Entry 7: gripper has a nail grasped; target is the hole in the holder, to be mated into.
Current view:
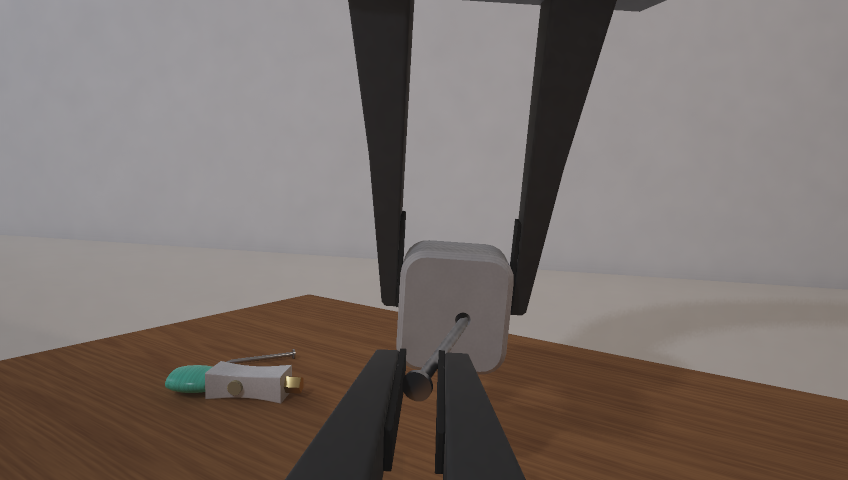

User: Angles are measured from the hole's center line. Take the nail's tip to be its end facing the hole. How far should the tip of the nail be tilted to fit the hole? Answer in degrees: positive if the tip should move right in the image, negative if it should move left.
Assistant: -16°

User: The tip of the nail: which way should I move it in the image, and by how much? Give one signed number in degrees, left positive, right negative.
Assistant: 16°

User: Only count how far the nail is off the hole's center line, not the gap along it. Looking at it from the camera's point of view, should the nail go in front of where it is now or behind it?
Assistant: behind

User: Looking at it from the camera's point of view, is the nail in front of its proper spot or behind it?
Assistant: front
